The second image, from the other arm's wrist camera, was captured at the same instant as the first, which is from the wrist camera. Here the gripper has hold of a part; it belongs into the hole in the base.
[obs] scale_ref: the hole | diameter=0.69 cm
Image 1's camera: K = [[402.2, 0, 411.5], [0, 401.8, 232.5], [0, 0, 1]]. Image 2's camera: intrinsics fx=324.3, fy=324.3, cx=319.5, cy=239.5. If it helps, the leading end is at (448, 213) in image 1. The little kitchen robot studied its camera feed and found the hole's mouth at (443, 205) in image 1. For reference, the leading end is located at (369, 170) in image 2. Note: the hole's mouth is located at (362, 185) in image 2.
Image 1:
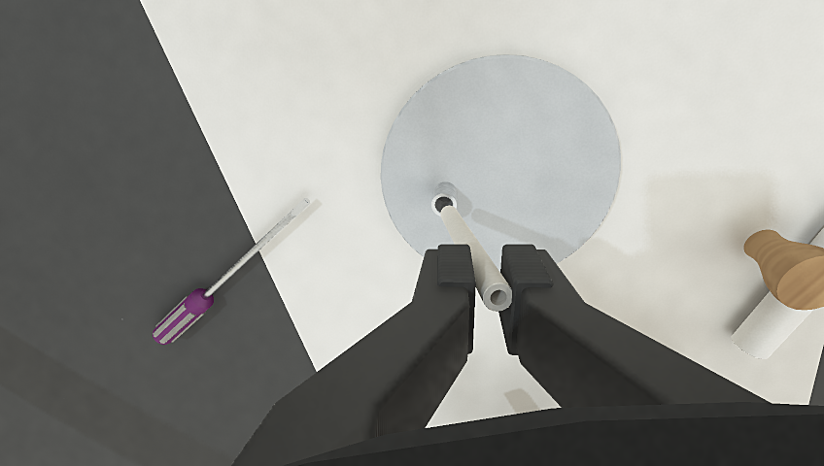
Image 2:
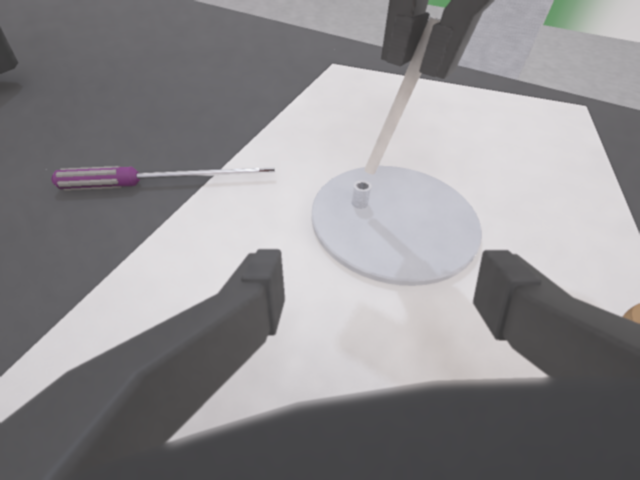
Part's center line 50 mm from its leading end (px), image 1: (477, 262)
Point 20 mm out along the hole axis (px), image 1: (441, 228)
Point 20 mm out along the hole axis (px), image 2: (367, 153)
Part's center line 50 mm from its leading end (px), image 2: (413, 72)
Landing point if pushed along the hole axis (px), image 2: (367, 186)
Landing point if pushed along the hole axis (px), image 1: (449, 202)
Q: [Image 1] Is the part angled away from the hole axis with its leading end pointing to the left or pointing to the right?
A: Left
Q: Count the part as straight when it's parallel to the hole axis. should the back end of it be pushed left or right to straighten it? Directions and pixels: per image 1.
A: left
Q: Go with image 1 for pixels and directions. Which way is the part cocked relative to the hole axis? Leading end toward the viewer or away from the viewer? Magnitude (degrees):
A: Away, 12°
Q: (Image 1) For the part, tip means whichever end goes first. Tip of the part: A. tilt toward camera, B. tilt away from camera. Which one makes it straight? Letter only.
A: A
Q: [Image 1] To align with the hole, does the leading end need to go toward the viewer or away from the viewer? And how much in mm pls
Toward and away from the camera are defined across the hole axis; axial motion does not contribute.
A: Away, 1 mm
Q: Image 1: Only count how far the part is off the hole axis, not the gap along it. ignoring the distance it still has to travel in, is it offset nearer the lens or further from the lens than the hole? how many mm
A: nearer the lens, 1 mm
